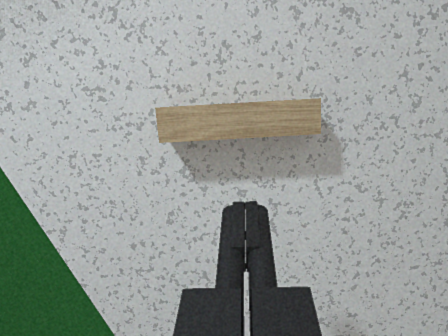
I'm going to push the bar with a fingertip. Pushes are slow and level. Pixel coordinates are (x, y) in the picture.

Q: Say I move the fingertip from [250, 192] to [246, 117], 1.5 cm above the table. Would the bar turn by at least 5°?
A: Yes.
